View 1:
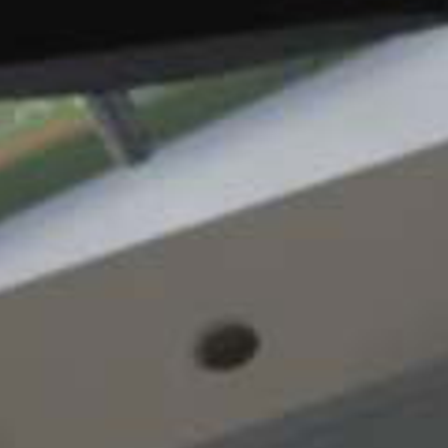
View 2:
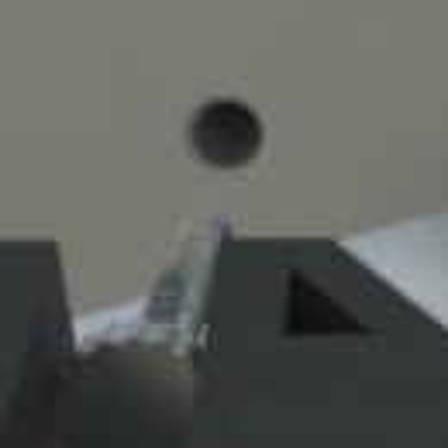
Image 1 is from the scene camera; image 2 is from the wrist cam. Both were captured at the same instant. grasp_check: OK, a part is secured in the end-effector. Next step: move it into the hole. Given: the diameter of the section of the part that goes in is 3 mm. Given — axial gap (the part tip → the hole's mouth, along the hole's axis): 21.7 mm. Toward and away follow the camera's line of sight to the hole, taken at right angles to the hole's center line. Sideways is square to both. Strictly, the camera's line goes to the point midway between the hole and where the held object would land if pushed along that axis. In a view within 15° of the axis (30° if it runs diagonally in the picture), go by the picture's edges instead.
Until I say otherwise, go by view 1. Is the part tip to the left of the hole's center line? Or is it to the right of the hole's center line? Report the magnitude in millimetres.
0.3 mm right
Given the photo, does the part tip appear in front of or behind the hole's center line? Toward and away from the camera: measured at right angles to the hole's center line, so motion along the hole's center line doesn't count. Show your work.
View 1: leading end at (137, 153), hole at (227, 343)
View 2: leading end at (207, 234), hole at (226, 136)
Let g be the gap along the axis, d the offset away from view 1's camera, and s the offset to the right in view 1
s ≈ 0.3 mm
In view 1 it looks 14.4 mm out along the axis: 0.71 g + 0.7 d = 14.4
In view 2 it looks 5.2 mm out along the axis: 0.21 g - 0.59 d - 0.78 s = 5.2
Solving: g = 21.7 mm, d = -1.5 mm
Answer: In front
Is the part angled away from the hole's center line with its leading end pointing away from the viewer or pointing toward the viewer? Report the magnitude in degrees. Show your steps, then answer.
Leading end at (137, 153)
10 mm back along its center line: (82, 56)
If it were straight, that would be at (86, 50)
The difference has a component of 4.0 px toward the viewer
At about 9.76 px/mm, that's 4.0 / 9.76 = 0.4 mm
Its rear end leans asin(0.4 / 10) = 2° that way, so its leading end points away from the viewer
Answer: 2° away
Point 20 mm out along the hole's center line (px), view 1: (135, 158)
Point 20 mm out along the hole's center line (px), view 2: (193, 205)
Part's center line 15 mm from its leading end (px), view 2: (171, 323)
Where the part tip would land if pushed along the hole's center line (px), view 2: (241, 154)
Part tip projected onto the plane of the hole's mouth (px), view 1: (236, 354)
